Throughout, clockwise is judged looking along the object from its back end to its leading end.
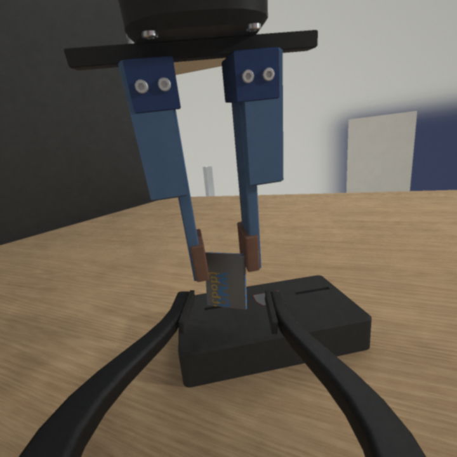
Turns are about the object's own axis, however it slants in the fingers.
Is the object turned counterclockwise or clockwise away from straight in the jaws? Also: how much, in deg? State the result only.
29.1° clockwise
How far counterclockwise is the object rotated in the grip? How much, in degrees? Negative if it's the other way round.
-29.1
